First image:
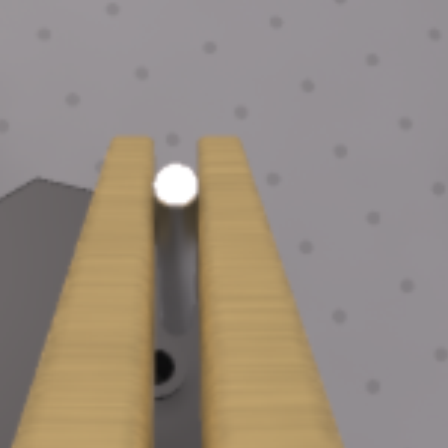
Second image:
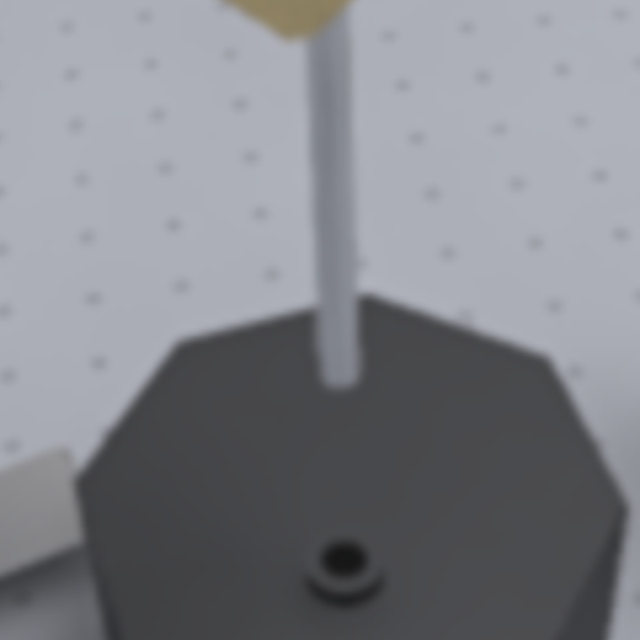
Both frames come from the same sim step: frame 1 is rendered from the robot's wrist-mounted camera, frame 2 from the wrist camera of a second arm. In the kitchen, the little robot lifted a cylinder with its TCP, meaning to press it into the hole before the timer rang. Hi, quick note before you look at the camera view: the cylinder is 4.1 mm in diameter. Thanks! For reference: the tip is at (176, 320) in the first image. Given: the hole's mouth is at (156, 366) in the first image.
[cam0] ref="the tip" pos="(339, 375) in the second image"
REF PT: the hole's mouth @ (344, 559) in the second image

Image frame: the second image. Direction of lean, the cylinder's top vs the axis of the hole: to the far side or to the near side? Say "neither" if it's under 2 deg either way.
Far side
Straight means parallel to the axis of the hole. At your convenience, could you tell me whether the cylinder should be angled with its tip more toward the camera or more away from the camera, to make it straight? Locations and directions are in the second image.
Away
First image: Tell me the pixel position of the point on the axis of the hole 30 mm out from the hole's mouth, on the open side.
(175, 324)
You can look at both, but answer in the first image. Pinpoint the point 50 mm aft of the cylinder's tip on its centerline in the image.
(176, 223)
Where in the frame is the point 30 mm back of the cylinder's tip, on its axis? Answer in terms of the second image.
(331, 136)
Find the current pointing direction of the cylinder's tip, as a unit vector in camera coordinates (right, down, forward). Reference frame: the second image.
[0.03, 0.64, 0.77]
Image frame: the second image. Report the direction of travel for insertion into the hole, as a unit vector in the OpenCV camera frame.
[0.03, 0.56, 0.83]
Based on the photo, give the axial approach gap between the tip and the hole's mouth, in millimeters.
31.6 mm
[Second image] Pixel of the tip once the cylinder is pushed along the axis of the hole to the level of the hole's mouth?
(345, 560)
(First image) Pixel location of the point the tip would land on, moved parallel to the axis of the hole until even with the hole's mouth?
(156, 366)
